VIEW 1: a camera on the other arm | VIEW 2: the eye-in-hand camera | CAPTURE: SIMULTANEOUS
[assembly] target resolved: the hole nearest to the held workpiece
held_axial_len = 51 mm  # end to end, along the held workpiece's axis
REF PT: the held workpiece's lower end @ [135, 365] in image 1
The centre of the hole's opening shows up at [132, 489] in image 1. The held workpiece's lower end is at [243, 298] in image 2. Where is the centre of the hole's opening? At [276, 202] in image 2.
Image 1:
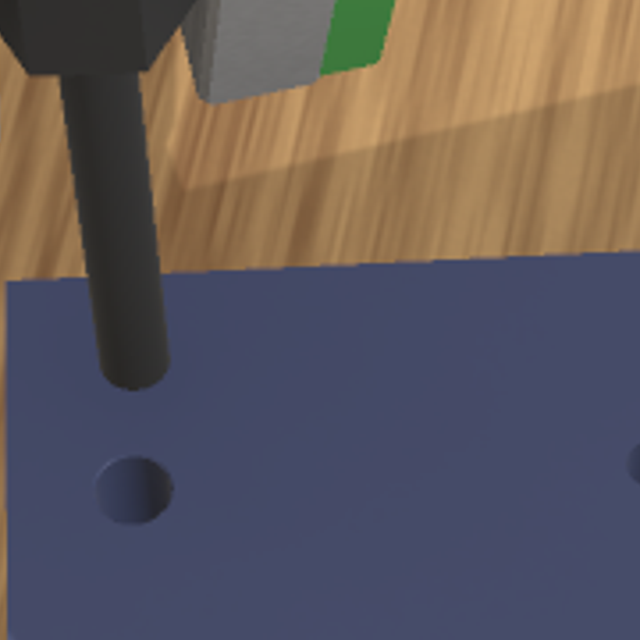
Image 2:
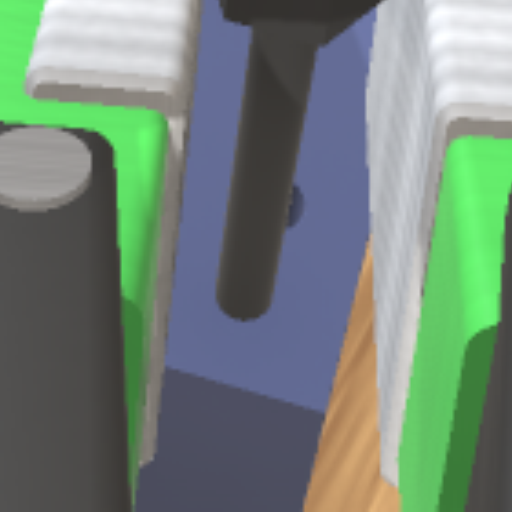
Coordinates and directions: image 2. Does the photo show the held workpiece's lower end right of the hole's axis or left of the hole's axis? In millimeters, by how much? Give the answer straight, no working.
Left, 1.4 mm
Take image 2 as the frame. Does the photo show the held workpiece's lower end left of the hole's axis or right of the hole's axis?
Left
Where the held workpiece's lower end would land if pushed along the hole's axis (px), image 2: [243, 299]
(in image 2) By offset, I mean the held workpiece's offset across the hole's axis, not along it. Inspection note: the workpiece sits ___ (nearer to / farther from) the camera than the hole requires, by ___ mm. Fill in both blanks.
Nearer to, 8.8 mm
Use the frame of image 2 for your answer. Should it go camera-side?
No.
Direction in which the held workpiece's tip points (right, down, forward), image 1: [0.01, 0.49, 0.87]
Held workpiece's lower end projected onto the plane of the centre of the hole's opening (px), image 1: [135, 366]
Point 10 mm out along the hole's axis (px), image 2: [288, 130]
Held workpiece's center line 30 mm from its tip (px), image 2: [281, 58]
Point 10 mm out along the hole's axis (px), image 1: [121, 409]
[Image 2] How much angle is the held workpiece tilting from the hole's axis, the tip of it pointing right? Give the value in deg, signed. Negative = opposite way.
0
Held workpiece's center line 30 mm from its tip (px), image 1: [100, 91]
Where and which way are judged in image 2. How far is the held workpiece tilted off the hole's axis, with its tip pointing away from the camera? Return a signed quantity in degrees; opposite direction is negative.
0
